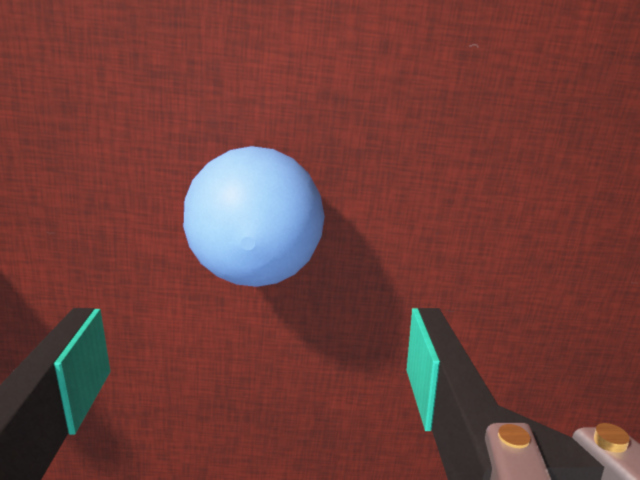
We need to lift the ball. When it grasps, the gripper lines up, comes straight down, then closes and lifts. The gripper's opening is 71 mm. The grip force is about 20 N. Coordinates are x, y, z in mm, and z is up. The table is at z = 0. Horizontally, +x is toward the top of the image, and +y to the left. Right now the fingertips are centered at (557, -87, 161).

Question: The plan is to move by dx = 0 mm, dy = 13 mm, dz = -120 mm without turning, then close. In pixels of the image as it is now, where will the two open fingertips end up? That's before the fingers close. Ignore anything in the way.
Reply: (172, 193) and (330, 194)

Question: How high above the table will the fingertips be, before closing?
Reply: 41 mm

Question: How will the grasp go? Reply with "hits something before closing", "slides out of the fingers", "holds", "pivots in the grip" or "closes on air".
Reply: holds

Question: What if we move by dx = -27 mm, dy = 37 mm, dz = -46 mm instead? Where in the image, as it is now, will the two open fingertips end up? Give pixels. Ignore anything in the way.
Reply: (56, 336) and (270, 335)
